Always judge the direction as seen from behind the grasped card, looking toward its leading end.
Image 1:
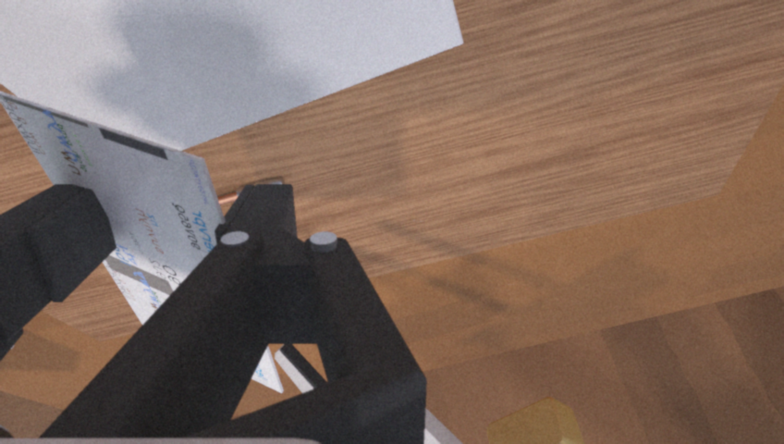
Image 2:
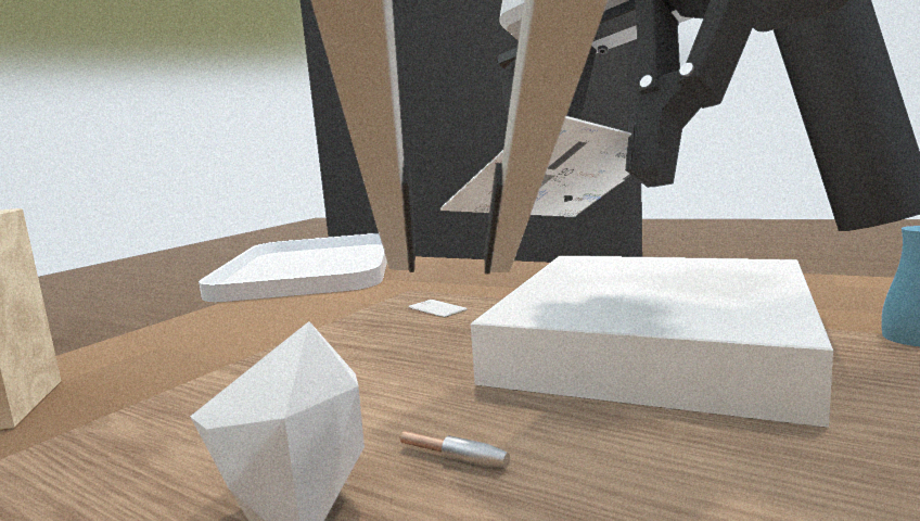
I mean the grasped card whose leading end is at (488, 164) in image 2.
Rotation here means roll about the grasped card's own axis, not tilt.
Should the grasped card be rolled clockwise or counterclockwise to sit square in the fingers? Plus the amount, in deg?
26° counterclockwise
